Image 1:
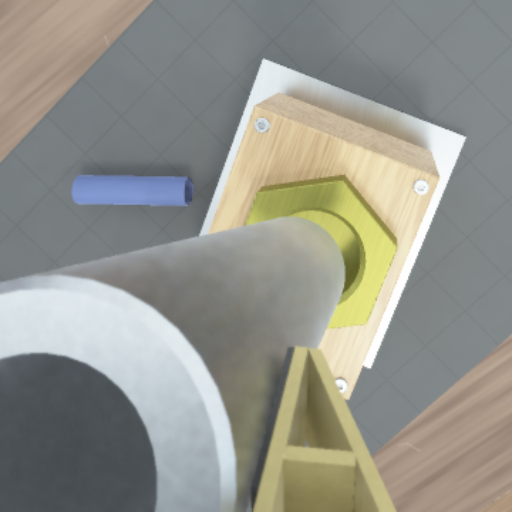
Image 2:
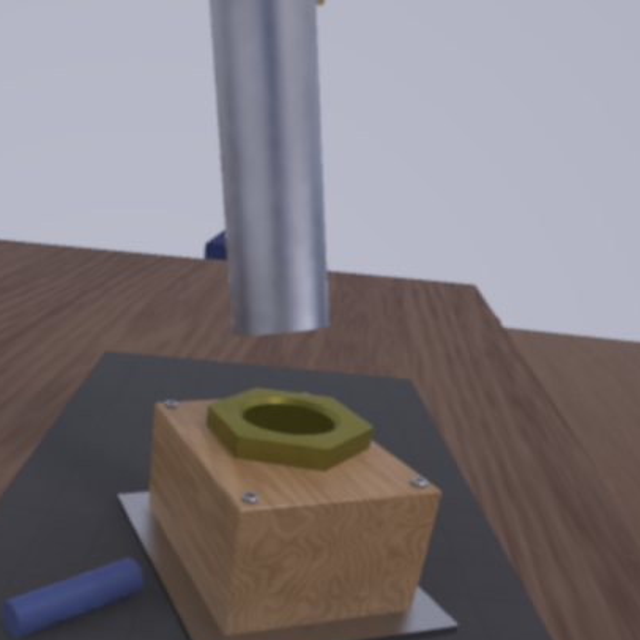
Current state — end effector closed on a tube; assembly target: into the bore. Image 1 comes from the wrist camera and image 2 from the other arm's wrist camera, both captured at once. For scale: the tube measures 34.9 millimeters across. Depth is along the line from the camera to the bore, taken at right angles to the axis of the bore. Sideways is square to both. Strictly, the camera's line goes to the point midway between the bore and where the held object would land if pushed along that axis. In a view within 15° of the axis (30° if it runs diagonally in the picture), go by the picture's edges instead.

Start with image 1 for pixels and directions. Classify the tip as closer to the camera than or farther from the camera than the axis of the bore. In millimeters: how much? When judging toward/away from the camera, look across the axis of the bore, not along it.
6 mm closer

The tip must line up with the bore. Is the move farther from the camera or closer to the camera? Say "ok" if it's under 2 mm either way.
farther

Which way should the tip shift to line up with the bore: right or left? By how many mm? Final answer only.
5 mm right

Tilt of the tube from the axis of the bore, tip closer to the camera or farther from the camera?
farther

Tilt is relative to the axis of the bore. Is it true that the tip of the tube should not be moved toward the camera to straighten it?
No
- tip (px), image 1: (289, 273)
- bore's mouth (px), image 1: (311, 259)
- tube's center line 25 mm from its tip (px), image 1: (274, 285)
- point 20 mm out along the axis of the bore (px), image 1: (303, 282)
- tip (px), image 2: (280, 329)
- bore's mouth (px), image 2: (288, 415)
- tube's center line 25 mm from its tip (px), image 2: (276, 259)
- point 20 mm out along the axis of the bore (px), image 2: (296, 364)
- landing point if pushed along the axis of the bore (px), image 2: (269, 410)
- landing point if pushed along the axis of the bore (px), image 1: (303, 239)

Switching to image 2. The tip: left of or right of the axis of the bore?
left

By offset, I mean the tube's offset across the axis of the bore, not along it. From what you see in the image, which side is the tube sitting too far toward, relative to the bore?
The left
